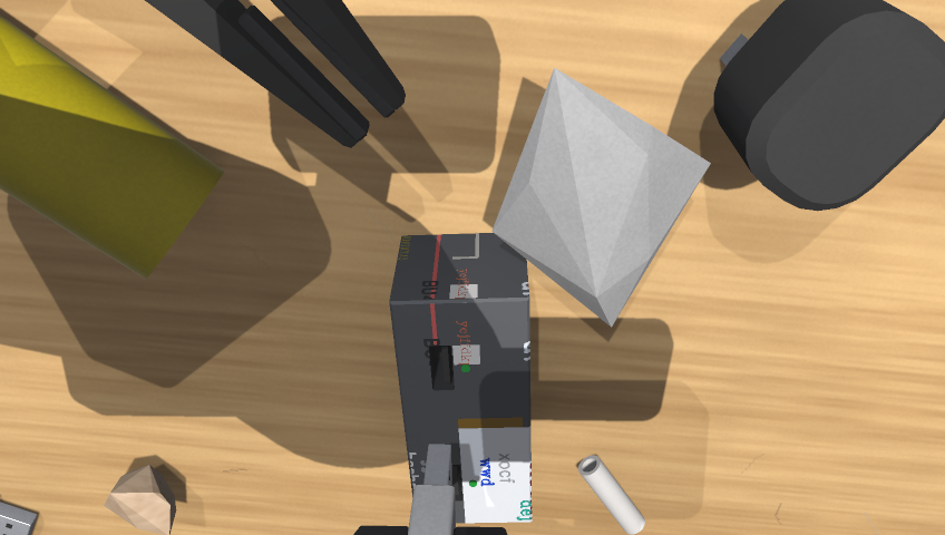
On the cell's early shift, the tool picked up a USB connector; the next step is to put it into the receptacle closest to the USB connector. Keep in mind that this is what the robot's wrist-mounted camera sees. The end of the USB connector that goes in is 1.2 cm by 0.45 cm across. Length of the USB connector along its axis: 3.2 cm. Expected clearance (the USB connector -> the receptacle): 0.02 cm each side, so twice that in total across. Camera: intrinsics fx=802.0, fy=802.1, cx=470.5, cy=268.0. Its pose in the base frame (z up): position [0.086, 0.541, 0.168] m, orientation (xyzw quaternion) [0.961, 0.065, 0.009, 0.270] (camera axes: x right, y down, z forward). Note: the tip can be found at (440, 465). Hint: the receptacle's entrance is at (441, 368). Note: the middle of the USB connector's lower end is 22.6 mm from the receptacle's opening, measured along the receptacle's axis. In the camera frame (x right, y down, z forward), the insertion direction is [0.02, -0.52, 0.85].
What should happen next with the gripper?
Twist the USB connector 3° anticlockwise, as seen from its back end. Move the USB connector 1.2 mm to the left and 6.6 mm toward the viewer. Then guide it straight in.

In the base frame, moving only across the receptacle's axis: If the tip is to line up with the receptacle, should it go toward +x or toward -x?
-x

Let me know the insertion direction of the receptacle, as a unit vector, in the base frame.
[0.00, 0.00, -1.00]

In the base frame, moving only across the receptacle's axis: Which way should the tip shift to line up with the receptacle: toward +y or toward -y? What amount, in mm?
+y, 6.5 mm

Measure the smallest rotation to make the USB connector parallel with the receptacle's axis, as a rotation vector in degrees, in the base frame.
[0, 1, 0]

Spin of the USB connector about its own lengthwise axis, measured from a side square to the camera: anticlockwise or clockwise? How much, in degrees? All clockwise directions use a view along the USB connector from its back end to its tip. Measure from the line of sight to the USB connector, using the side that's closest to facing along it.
anticlockwise, 5°

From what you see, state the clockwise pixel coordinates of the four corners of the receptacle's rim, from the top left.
(428, 345), (451, 345), (454, 390), (432, 390)

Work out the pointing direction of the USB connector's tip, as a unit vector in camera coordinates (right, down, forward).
[0.04, -0.52, 0.85]

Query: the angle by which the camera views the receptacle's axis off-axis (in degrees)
39°

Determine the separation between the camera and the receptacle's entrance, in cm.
17.8 cm

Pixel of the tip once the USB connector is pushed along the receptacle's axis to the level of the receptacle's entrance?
(445, 391)

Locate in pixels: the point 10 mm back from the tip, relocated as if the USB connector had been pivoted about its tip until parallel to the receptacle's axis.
(437, 504)
